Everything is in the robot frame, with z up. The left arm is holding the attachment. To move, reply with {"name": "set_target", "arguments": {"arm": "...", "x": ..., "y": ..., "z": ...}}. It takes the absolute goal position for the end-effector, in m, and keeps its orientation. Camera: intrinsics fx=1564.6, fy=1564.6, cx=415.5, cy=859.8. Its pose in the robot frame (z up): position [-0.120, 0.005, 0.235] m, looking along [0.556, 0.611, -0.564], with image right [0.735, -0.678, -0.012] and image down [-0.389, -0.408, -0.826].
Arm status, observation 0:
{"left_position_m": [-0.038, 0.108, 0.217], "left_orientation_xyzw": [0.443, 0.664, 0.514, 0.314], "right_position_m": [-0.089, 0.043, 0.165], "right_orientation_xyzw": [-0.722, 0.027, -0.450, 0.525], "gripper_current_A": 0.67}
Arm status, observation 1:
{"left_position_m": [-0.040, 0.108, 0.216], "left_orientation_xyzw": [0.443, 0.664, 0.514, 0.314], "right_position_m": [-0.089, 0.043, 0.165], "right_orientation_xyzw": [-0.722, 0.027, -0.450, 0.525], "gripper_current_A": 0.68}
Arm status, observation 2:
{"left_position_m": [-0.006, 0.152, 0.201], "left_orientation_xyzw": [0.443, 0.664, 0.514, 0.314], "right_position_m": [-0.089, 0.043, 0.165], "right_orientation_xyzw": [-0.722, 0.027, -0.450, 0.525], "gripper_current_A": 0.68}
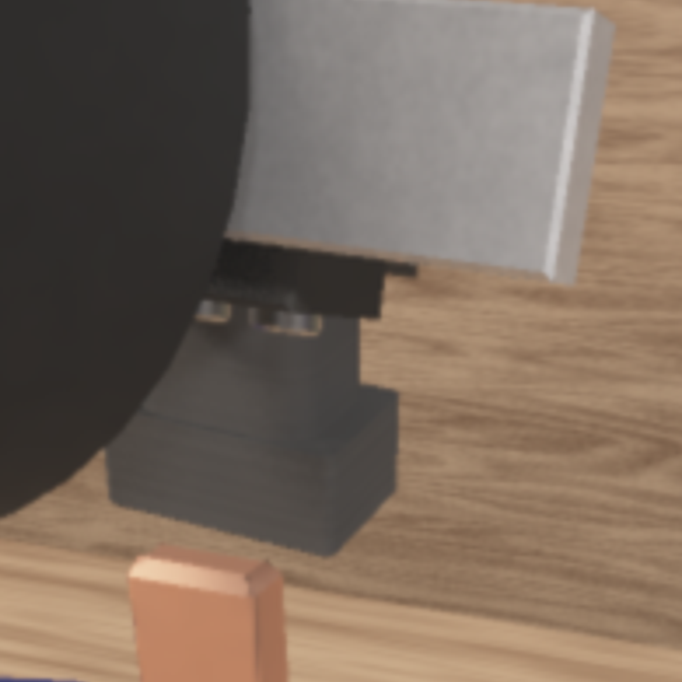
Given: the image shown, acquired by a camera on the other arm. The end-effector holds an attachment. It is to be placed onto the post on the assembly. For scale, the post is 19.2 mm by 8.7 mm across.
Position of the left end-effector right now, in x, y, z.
[-0.006, 0.152, 0.201]

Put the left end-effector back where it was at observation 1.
{"name": "set_target", "arguments": {"arm": "left", "x": -0.040, "y": 0.108, "z": 0.216}}

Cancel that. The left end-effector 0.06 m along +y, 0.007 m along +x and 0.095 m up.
{"name": "set_target", "arguments": {"arm": "left", "x": 0.001, "y": 0.212, "z": 0.296}}
